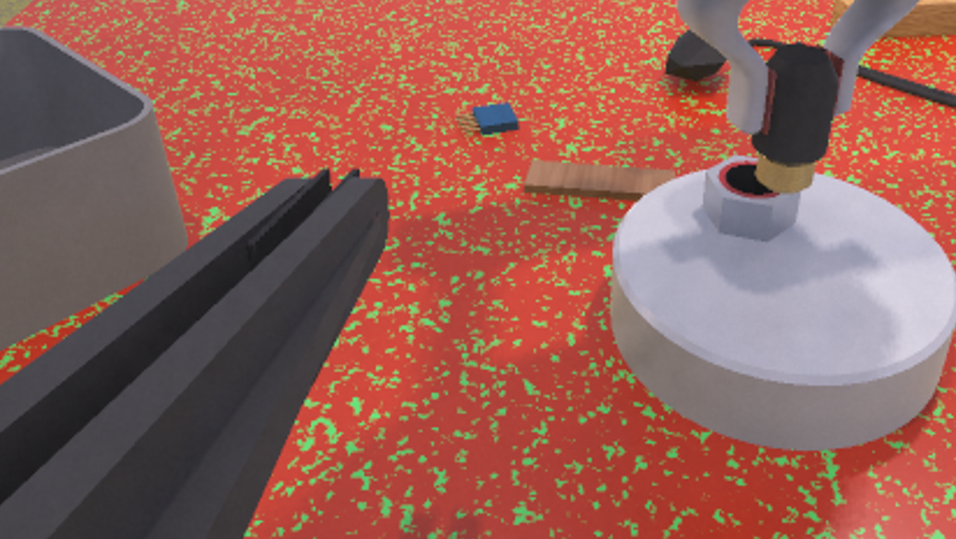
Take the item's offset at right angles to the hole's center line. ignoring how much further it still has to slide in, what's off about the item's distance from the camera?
it's too close
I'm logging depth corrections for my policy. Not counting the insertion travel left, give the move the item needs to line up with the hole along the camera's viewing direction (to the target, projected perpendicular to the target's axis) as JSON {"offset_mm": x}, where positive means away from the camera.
{"offset_mm": 9.3}
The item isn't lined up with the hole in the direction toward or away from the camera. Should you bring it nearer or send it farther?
Farther
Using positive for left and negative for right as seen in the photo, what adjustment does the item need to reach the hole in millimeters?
+9.4 mm
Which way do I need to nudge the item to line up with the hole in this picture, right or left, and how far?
Left, 9.4 mm
